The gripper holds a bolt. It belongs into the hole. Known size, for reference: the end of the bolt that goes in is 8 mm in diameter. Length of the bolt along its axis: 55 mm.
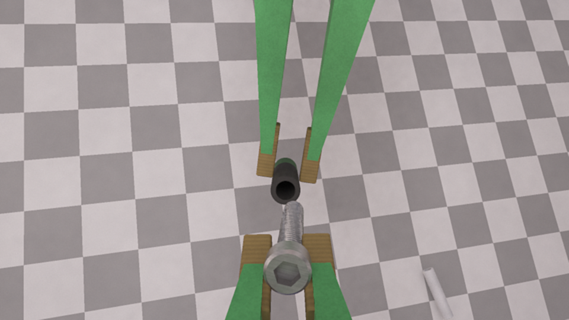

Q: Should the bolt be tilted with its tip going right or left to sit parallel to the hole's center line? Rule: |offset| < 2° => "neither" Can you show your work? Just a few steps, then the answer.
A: Tip at (293,210)
50 mm back along its center line: (288,264)
If it were straight, that would be at (298,265)
The difference has a component of 9.9 px left
At about 3.76 px/mm, that's 9.9 / 3.76 = 2.6 mm
Its tail end leans asin(2.6 / 50) = 3° that way, so its tip points right
Answer: left
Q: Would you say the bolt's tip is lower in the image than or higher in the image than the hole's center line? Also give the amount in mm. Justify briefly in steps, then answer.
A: Tip at (293,210), hole at (285,190)
Gap along the axis ≈ 24.7 mm
Pushed straight in, it lands at (292,194)
Its miss has a component of 3.7 px down in the image
Scale that way ≈ 2.13 px/mm
Offset = 3.7 / 2.13 = 1.7 mm
Answer: 1.7 mm lower
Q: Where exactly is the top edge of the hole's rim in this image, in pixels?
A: (285,180)
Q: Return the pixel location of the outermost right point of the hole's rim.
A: (295,190)
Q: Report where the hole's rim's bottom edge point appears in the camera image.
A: (285,200)
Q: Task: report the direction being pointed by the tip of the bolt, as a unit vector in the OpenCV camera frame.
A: [0.05, -0.16, 0.99]
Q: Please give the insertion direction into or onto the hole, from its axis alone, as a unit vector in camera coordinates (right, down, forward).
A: [0.00, -0.17, 0.99]
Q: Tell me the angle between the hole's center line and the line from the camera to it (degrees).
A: 14
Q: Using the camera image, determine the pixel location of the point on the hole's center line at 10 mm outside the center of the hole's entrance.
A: (285,196)
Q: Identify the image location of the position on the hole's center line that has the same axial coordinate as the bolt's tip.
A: (285,205)
